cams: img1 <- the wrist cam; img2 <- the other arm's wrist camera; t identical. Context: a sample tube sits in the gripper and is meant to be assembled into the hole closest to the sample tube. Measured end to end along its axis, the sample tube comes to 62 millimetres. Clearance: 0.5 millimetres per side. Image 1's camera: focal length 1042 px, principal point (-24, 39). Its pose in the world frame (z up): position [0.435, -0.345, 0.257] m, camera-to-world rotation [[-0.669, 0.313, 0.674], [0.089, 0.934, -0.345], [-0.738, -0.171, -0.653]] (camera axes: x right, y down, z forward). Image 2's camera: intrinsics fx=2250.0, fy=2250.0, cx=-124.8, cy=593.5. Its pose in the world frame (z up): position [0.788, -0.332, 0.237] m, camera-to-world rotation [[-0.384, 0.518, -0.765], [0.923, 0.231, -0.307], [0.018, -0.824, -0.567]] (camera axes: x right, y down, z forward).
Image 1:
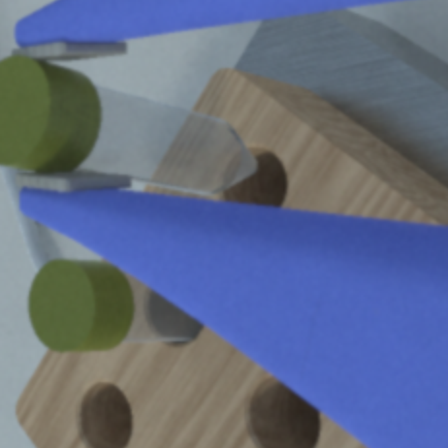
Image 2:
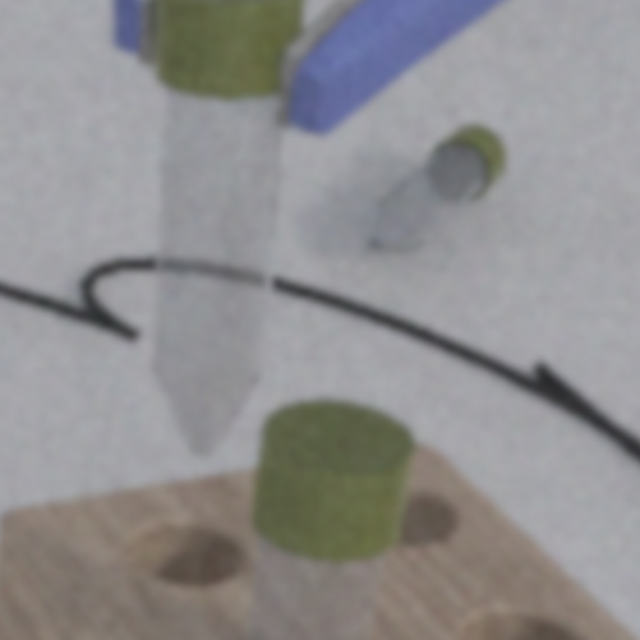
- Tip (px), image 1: (249, 165)
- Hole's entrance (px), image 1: (252, 184)
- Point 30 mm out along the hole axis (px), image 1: (157, 170)
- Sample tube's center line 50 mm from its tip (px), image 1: (64, 122)
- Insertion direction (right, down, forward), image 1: [0.74, 0.17, 0.65]
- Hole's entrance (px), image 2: (187, 551)
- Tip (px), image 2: (202, 450)
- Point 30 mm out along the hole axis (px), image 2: (211, 345)
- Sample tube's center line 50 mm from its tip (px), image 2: (226, 80)
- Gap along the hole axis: 11.1 mm
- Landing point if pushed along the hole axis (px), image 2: (194, 522)
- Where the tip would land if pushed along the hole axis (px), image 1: (281, 170)

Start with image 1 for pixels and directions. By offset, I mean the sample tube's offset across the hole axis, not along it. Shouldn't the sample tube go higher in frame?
No

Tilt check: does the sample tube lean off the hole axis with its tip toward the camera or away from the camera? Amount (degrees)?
Toward, 1.2 degrees

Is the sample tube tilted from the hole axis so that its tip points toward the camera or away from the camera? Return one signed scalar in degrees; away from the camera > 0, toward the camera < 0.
-1.2

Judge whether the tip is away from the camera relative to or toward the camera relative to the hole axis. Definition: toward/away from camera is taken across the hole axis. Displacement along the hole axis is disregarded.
Toward

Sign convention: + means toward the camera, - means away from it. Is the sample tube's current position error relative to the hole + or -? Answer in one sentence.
The error is +.

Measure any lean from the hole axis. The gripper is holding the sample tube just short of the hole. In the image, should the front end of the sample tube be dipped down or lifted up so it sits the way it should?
up

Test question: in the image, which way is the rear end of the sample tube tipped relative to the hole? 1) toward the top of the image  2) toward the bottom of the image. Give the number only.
1
